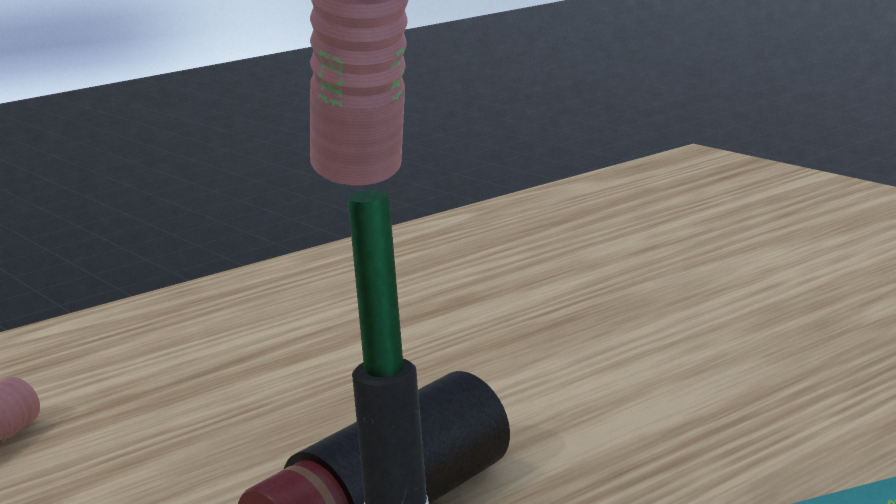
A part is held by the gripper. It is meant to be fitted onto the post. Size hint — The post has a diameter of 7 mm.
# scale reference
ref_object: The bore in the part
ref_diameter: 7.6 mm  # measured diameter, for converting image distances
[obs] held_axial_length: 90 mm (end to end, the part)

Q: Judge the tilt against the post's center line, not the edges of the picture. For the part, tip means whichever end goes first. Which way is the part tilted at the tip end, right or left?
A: Left

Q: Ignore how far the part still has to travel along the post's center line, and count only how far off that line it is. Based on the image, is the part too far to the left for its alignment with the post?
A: Yes

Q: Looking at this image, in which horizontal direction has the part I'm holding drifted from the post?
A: To the left.

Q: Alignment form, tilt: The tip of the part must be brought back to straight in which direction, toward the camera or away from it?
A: The tip must be brought back 19° toward the camera.

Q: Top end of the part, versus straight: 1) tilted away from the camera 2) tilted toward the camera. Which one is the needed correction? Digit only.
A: 1
